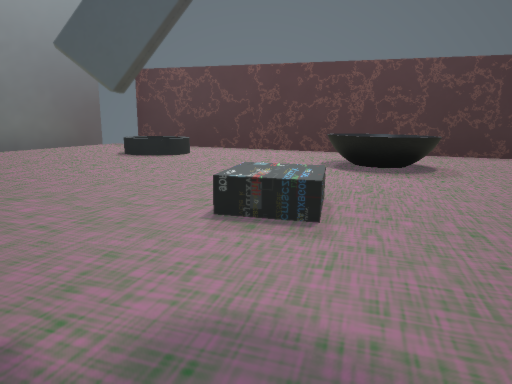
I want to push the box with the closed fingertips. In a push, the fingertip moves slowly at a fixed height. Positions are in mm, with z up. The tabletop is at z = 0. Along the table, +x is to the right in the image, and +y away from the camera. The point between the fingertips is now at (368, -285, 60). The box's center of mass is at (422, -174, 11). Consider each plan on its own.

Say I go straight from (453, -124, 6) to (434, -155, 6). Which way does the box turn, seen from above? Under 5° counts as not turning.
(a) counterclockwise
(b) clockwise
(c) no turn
c

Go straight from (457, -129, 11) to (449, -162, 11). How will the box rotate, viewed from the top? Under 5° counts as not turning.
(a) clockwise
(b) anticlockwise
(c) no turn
a

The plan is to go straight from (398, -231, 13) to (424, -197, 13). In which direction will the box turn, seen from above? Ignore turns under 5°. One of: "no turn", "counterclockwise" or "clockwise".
counterclockwise

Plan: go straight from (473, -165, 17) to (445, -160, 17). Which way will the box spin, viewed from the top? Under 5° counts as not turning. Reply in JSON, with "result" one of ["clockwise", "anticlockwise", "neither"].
{"result": "anticlockwise"}

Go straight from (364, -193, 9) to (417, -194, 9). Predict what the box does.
It slides, and turns counterclockwise by about 45° (seen from above).

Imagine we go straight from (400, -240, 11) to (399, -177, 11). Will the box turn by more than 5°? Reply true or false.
true

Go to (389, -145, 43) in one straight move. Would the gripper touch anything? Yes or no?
No

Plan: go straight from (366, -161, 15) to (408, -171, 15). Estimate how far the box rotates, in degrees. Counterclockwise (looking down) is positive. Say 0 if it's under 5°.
0

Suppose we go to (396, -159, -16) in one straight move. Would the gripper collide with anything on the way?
Yes.

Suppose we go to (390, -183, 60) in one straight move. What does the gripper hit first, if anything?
Nothing

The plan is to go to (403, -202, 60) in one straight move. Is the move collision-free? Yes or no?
Yes
